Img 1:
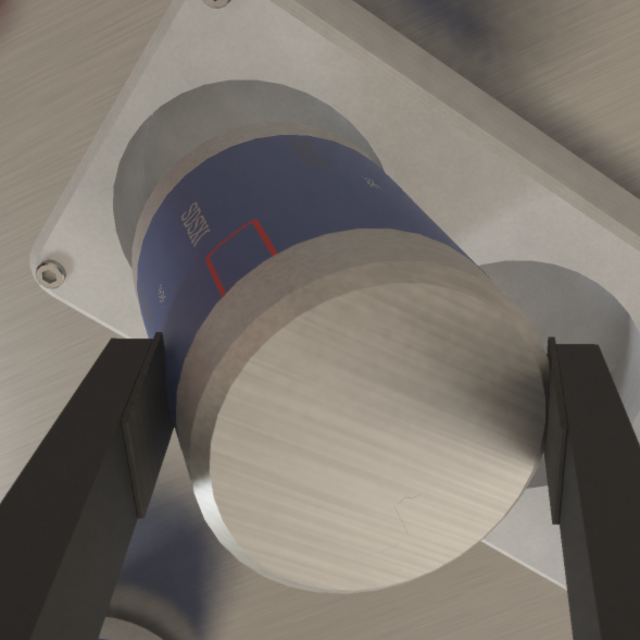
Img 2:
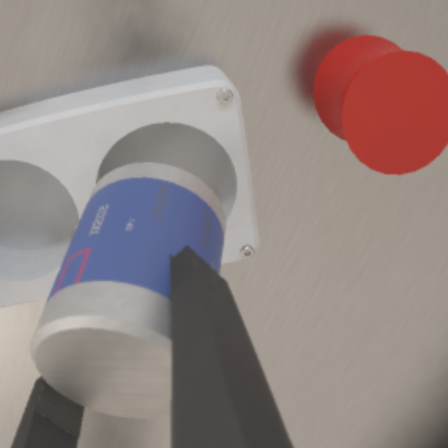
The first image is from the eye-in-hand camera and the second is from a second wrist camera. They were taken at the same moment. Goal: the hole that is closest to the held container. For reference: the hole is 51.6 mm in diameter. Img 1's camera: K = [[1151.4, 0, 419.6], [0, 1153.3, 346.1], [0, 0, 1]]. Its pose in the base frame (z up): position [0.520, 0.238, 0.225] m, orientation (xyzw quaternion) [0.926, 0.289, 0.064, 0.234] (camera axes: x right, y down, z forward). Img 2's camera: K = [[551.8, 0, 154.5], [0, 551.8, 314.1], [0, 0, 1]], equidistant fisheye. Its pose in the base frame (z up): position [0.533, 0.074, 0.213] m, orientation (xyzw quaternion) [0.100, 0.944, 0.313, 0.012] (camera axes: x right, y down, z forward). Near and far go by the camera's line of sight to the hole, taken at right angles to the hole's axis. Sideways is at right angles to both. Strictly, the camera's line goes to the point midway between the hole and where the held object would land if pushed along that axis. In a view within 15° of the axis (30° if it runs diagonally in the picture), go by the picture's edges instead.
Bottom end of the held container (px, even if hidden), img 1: (271, 254)
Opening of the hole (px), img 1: (254, 219)
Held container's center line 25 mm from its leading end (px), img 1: (306, 313)
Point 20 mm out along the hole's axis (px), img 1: (237, 264)
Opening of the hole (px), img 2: (166, 190)
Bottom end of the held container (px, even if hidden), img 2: (157, 215)
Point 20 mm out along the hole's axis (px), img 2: (170, 214)
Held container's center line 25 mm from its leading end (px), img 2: (142, 268)
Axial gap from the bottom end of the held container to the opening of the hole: 14.5 mm
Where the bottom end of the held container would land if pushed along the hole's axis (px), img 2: (155, 198)
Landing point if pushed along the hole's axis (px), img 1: (281, 222)
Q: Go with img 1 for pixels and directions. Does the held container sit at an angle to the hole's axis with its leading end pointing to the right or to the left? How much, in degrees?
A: 18° left
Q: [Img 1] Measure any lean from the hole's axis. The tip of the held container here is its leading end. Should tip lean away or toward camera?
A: toward
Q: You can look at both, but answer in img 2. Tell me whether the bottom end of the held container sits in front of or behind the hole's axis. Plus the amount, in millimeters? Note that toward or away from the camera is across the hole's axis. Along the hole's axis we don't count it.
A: 2.7 mm behind
